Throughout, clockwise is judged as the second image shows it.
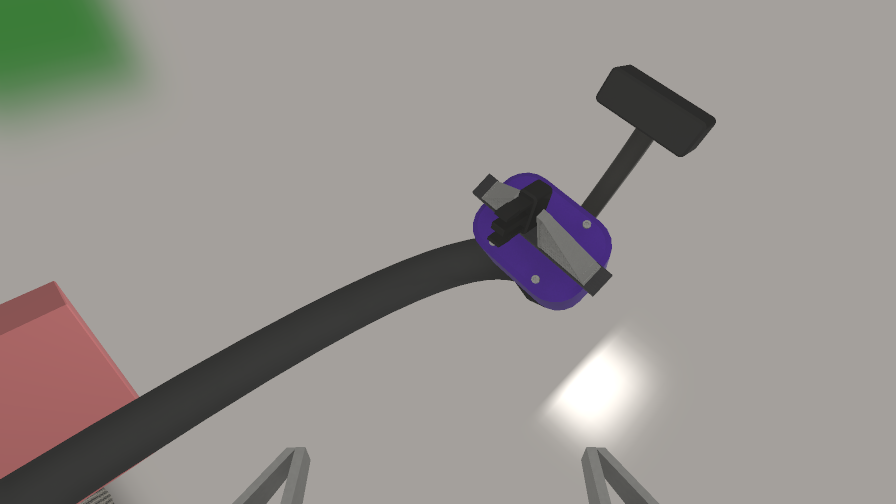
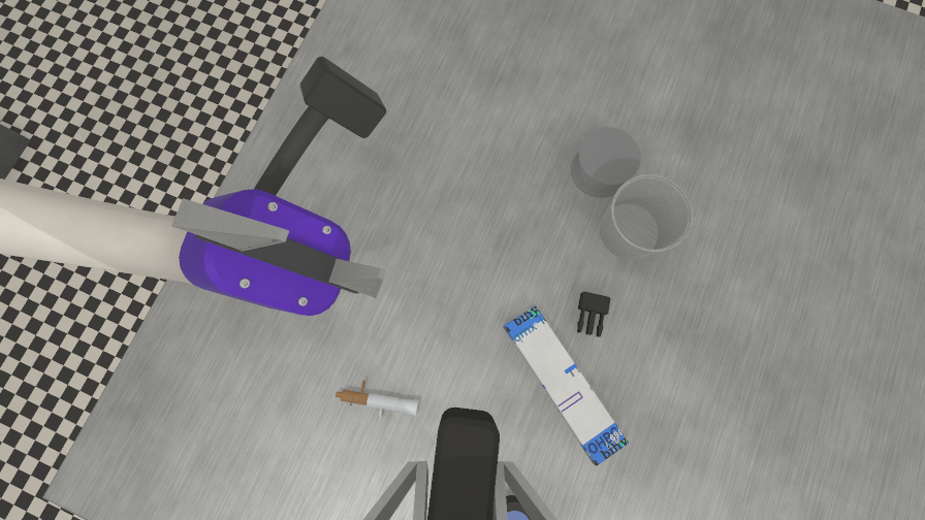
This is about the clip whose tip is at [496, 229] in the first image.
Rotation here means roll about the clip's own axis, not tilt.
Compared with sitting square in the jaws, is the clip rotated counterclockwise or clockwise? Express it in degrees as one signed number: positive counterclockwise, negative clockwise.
-7

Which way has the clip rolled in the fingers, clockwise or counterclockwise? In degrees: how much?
clockwise, 7 degrees
